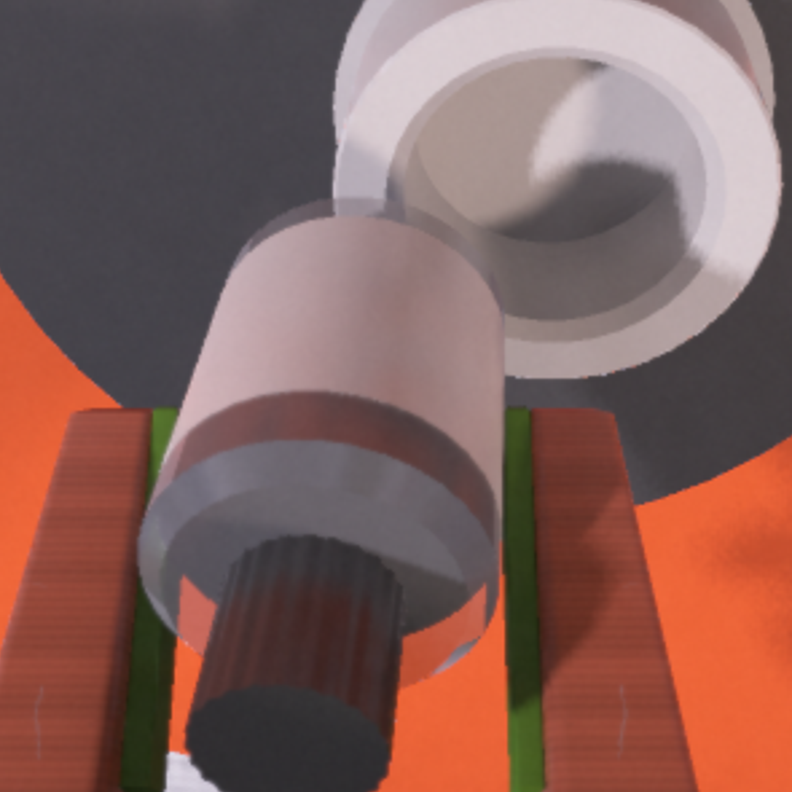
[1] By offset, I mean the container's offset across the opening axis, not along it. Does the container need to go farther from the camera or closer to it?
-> Closer to the camera, by 6.5 mm.

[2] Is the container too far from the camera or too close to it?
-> Too far from the camera, by 6.5 mm.

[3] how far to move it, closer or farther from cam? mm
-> closer, 6.5 mm

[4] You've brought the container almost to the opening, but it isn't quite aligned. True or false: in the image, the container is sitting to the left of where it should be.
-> True

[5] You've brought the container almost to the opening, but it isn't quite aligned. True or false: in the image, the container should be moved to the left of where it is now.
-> False
